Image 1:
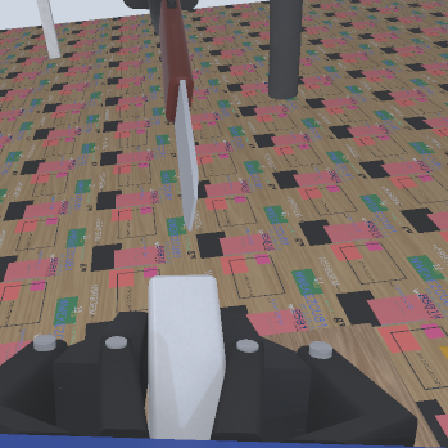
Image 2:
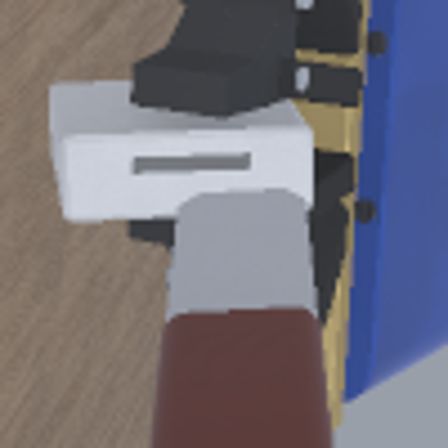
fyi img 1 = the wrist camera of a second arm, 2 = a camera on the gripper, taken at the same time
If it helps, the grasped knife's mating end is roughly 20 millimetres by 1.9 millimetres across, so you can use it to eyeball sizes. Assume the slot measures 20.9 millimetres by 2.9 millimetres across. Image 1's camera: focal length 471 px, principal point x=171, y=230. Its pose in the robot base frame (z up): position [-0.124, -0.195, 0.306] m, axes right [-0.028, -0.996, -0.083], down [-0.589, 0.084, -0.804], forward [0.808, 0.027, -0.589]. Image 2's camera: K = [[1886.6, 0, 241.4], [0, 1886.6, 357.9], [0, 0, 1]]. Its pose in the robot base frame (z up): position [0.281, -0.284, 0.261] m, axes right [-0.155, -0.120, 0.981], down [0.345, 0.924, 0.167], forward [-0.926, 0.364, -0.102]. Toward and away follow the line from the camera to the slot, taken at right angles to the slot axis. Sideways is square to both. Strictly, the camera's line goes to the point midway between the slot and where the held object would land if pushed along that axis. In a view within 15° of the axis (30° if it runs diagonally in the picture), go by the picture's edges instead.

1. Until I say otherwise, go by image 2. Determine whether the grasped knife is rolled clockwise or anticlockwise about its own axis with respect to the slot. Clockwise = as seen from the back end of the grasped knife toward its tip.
Anticlockwise
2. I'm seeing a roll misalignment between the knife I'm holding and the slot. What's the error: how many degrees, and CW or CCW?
3° CCW
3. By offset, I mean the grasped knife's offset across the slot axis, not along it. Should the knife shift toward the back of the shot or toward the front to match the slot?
Toward the back
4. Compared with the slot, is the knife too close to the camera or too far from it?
Too close
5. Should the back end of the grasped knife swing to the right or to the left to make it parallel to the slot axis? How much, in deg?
Right, 8°
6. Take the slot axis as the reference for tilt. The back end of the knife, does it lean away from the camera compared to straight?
No
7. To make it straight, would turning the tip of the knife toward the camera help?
Yes
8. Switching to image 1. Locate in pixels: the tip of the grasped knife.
x=192, y=214
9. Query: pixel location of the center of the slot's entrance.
x=185, y=315
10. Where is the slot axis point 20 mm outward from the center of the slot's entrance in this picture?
x=181, y=253
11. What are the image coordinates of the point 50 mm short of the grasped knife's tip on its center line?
x=182, y=123
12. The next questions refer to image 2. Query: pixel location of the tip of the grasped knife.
x=241, y=193
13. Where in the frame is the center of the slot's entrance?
x=191, y=163
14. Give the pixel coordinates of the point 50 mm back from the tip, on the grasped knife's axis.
x=241, y=301
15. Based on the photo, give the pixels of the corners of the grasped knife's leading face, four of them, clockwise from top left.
x=199, y=192, x=283, y=188, x=283, y=193, x=200, y=198
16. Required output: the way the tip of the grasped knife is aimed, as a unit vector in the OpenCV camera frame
[0.00, -0.37, 0.93]
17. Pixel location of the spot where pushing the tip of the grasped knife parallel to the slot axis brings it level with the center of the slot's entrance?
x=216, y=142
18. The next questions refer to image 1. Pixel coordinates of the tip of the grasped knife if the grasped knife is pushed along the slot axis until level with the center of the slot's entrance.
x=201, y=308
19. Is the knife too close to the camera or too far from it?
Too close
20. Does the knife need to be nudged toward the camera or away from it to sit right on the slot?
Away from it
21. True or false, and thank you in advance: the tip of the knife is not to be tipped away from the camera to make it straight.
False
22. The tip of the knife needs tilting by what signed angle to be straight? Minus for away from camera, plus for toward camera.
-8°
